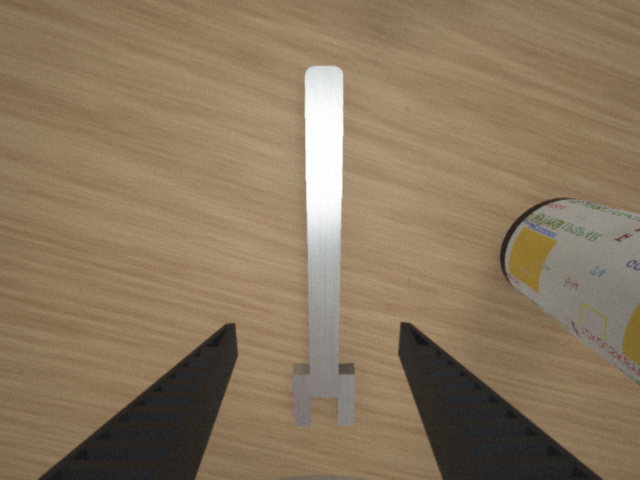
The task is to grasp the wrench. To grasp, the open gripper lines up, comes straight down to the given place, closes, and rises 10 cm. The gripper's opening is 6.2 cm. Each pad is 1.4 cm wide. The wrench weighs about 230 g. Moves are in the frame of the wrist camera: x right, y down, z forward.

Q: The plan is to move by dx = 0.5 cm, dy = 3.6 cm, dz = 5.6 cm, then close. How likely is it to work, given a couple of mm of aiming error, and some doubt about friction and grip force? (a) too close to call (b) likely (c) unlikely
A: b

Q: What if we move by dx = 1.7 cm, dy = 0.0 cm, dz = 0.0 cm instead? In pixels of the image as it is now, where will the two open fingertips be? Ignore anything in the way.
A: (280, 338) and (442, 337)

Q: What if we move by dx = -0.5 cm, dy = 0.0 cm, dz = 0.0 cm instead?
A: (222, 339) and (384, 338)
